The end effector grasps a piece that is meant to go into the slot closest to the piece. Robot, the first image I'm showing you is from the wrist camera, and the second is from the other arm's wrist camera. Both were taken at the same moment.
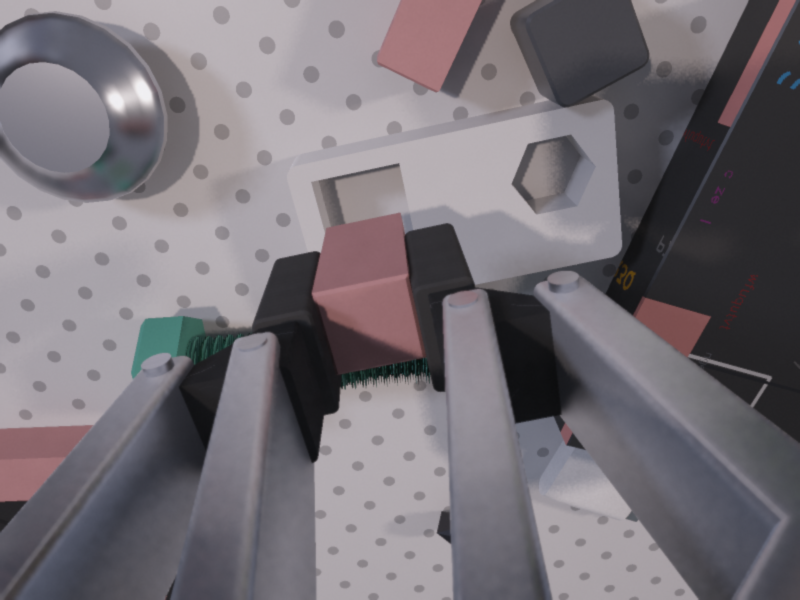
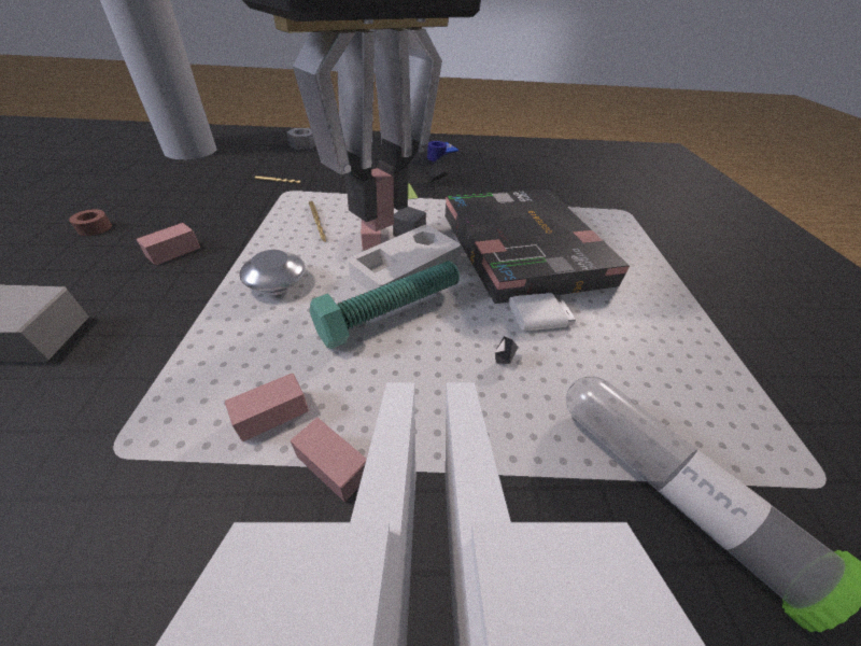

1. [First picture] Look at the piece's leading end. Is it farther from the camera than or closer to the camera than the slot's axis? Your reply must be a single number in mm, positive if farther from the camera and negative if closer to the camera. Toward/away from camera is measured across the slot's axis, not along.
-0.6

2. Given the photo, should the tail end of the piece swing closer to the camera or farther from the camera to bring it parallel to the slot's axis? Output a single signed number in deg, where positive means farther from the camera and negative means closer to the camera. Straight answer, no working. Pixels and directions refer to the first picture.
0
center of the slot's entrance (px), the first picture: (365, 215)
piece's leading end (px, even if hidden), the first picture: (371, 253)
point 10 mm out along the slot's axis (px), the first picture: (364, 226)
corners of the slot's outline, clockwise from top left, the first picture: (310, 181), (399, 162), (416, 246), (333, 263)
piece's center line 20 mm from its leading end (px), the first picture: (371, 289)
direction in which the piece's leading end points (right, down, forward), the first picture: [-0.04, -0.42, 0.91]
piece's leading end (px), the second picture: (377, 224)
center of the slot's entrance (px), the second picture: (377, 260)
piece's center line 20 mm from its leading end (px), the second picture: (376, 198)
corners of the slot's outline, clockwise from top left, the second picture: (355, 259), (380, 248), (398, 261), (374, 273)
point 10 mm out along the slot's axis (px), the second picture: (376, 249)
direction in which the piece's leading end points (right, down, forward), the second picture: [-0.05, 0.72, 0.70]
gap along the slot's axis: 31.5 mm
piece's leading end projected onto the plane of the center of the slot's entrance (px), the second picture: (379, 259)
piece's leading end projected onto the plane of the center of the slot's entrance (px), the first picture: (372, 213)
